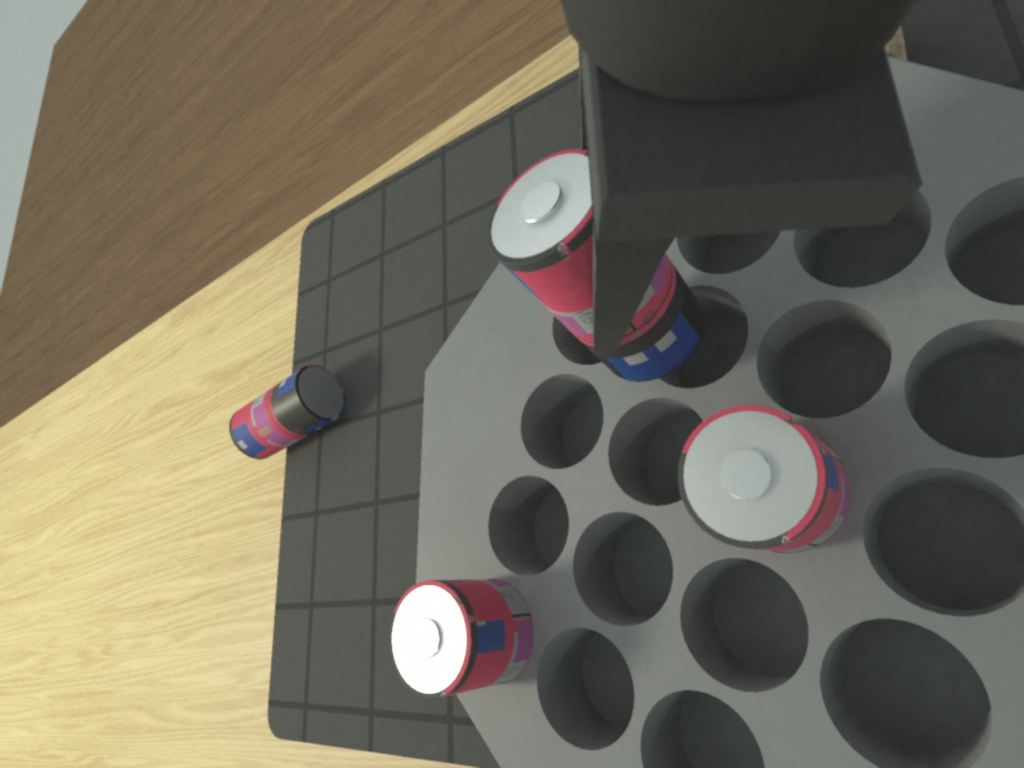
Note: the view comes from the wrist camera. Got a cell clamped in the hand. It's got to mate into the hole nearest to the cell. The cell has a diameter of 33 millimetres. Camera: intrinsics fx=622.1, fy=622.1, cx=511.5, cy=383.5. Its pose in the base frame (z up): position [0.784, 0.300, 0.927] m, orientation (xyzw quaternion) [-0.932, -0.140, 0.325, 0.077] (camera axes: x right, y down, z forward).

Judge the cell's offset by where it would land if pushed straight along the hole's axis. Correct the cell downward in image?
No
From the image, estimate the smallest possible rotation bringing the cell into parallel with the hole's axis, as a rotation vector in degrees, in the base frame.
[12, 5, 0]
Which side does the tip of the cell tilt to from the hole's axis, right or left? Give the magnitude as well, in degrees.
0°
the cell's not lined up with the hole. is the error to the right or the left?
to the left
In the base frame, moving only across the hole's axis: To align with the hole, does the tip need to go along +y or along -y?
+y
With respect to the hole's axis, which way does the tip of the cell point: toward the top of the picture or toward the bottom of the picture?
down
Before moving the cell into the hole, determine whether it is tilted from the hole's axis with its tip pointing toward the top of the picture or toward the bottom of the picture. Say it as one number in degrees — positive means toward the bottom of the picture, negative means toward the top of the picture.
13
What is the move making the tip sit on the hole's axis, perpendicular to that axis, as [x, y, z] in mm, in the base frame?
[7.4, 4.2, 0.0]
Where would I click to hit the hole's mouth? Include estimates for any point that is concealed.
(692, 336)
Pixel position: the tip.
(651, 333)
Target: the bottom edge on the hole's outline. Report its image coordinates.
(697, 387)
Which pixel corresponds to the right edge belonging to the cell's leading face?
(705, 321)
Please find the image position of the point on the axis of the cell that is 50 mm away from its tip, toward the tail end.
(566, 233)
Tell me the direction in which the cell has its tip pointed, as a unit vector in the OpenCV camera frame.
[0.57, 0.44, 0.69]
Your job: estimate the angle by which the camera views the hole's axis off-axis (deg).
27°
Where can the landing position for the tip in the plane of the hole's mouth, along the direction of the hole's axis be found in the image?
(667, 344)
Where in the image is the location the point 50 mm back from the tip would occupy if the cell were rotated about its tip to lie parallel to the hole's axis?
(565, 271)
